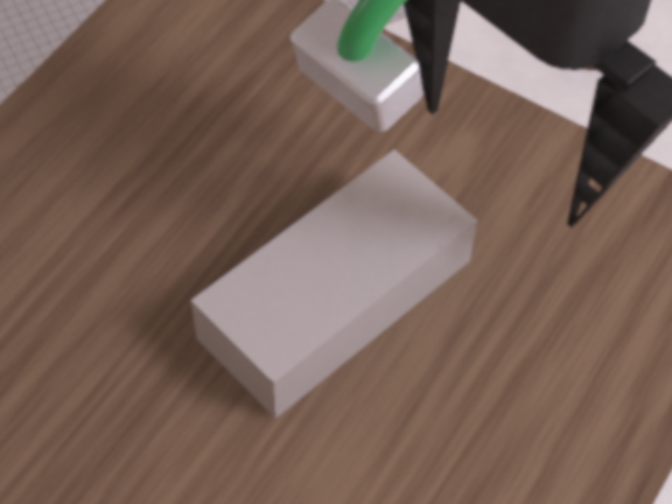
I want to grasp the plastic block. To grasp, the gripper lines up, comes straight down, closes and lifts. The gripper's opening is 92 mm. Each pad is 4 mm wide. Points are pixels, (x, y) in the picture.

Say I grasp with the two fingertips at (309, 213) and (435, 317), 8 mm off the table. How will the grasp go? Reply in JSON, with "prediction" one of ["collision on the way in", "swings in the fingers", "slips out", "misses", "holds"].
{"prediction": "holds"}
